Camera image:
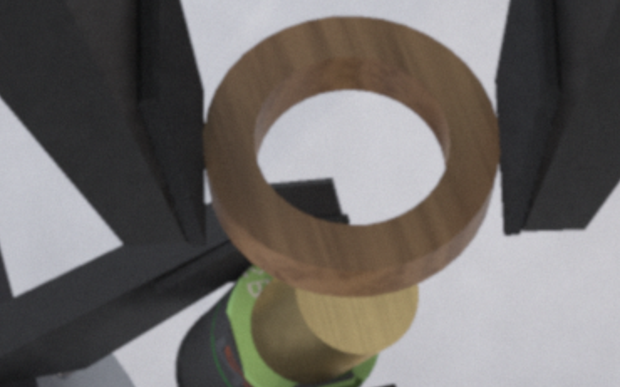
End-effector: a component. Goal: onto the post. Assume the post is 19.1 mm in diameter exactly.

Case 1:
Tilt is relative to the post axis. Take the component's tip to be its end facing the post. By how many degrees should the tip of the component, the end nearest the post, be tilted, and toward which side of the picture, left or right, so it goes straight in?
15.5° to the left
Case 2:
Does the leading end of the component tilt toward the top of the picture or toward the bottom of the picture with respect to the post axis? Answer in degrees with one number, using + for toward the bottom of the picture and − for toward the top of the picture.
13.9
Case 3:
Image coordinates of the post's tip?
[358, 290]
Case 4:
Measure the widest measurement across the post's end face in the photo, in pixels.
130 px
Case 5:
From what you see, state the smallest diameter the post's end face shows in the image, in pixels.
120 px
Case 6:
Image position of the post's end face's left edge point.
[295, 285]
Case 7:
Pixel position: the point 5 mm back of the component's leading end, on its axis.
[352, 144]
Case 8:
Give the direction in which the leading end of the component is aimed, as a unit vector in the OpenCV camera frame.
[-0.04, 0.35, 0.93]
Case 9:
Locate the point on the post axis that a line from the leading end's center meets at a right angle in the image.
[503, 185]
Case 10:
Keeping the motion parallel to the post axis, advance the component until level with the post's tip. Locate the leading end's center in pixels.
[239, 281]
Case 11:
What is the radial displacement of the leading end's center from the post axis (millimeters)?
18 mm
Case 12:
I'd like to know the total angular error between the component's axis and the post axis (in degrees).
21.1°
